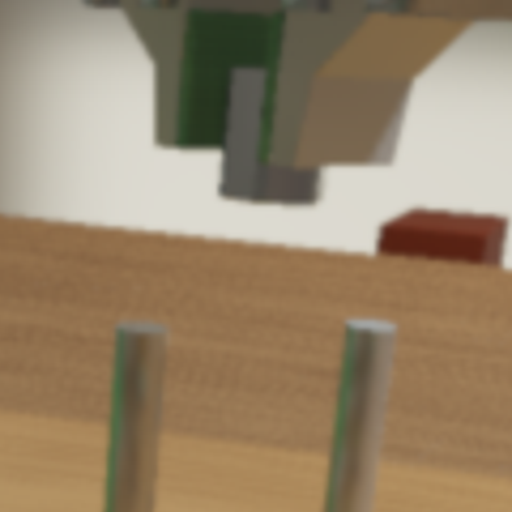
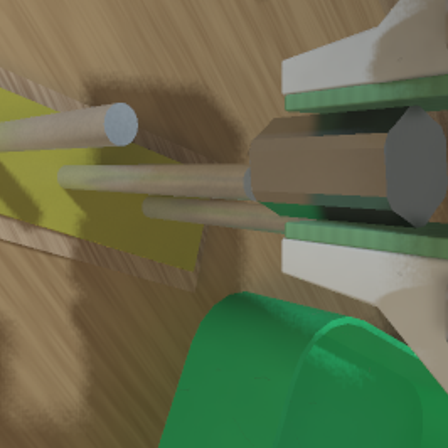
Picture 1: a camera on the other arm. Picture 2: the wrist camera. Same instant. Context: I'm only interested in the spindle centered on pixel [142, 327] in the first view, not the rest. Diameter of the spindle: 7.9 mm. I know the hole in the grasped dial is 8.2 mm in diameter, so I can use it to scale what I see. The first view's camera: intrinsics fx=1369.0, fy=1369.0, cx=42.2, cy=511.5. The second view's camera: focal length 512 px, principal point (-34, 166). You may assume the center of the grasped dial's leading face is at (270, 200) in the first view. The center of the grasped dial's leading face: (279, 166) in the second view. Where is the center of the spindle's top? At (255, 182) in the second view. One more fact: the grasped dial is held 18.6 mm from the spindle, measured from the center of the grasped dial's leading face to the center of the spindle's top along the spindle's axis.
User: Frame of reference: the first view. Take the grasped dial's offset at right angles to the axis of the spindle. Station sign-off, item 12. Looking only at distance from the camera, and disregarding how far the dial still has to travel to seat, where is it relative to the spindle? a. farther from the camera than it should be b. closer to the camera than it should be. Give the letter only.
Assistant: a

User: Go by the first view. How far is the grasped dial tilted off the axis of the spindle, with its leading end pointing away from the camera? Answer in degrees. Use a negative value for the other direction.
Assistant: 0
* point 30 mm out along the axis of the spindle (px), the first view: (157, 118)
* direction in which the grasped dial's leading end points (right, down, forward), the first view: [-0.05, 0.94, 0.33]
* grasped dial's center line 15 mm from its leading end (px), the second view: (385, 166)
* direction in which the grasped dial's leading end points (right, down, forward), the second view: [-0.42, 0.00, 0.91]
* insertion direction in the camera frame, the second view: [-0.42, 0.00, 0.91]
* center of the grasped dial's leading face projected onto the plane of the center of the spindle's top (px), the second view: (187, 166)
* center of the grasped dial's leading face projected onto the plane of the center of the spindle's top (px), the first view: (258, 322)

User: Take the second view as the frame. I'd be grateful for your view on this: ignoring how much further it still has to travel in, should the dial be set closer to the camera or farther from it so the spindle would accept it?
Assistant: farther

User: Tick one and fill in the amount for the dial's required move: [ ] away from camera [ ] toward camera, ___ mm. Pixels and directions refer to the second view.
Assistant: Away from camera, 20.0 mm

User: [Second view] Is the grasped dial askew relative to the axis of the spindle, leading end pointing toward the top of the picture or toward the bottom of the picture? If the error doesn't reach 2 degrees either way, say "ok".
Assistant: ok

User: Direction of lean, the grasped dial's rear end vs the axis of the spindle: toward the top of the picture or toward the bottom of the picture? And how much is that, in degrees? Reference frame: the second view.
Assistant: 0 degrees
